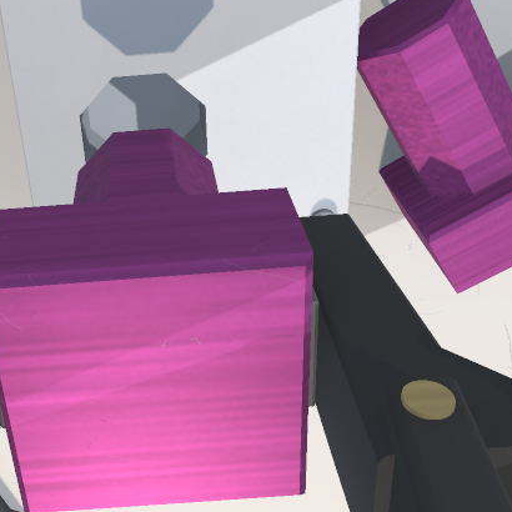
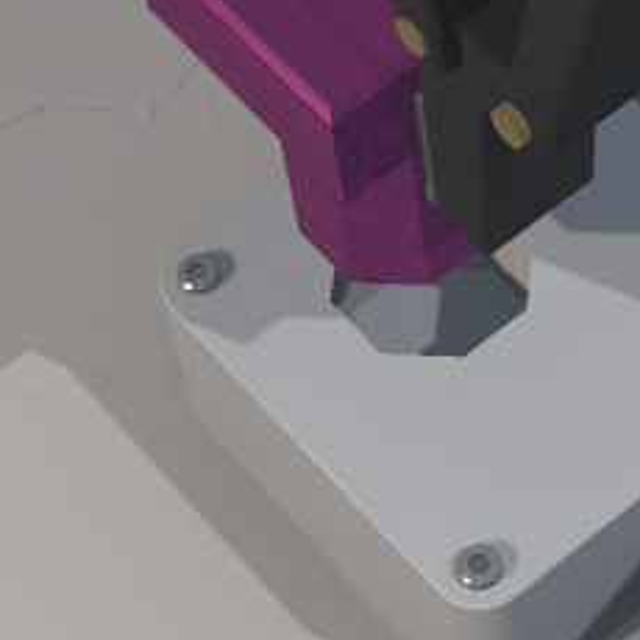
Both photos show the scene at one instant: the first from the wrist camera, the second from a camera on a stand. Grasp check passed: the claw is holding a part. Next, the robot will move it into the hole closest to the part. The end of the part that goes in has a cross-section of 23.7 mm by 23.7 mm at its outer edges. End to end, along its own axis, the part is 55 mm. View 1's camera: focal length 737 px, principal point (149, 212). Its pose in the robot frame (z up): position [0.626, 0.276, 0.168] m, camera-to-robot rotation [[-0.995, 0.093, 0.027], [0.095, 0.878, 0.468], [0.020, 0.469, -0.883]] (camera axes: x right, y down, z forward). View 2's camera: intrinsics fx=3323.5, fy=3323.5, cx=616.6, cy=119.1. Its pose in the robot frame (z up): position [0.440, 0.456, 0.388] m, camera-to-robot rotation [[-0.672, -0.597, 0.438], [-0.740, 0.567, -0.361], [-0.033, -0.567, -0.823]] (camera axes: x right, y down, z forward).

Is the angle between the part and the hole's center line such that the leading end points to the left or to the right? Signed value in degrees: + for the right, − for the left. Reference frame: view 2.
0
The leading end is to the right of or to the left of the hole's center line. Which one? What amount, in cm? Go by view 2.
left, 0.27 cm
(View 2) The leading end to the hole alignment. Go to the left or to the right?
right
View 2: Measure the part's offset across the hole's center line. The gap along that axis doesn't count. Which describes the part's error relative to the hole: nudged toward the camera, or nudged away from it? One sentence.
It's nudged toward the camera.
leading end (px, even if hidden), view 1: (146, 189)
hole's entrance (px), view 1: (144, 135)
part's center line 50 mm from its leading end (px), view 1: (153, 371)
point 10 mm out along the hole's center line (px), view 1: (145, 155)
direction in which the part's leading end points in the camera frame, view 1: [-0.02, -0.47, 0.88]
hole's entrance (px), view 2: (432, 270)
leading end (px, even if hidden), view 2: (400, 206)
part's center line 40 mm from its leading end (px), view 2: (369, 11)
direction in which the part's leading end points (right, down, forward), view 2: [0.03, 0.57, 0.82]
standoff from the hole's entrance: 1.82 cm
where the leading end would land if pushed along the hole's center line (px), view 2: (413, 284)
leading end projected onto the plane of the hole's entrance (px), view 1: (145, 149)
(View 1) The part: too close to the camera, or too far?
Too far
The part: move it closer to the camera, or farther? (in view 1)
Closer
